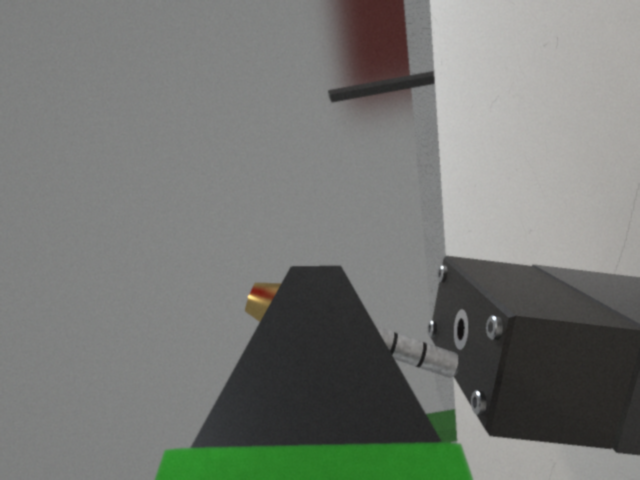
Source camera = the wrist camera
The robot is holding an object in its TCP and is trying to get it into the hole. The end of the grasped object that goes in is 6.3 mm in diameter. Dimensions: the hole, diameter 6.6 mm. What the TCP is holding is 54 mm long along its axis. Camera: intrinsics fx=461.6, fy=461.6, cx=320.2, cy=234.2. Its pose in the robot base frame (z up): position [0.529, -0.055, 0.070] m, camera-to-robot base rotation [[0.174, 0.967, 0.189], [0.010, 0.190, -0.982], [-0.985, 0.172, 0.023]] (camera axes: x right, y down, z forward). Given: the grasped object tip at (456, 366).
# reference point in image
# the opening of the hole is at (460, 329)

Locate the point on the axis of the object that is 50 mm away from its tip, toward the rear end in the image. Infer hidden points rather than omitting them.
(266, 302)
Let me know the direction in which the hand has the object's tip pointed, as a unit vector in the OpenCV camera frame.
[0.95, 0.32, -0.01]
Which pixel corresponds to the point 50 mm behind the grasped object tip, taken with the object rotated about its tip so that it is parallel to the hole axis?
(255, 344)
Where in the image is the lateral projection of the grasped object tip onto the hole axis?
(434, 326)
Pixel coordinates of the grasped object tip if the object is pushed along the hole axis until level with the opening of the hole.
(487, 370)
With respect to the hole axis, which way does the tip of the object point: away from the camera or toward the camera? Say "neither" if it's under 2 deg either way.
neither
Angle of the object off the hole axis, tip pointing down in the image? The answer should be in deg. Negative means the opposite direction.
12
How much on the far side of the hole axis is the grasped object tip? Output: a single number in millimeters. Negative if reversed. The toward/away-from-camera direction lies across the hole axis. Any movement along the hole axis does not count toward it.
-20.3
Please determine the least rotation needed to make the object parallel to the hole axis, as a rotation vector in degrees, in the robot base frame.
[-4, 11, -1]
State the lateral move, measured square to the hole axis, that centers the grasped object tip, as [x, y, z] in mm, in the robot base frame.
[-1.4, -22.6, -0.4]
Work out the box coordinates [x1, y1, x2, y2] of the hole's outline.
[456, 318, 464, 340]
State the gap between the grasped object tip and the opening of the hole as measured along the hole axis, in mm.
8.0 mm
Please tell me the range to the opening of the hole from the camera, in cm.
14.6 cm
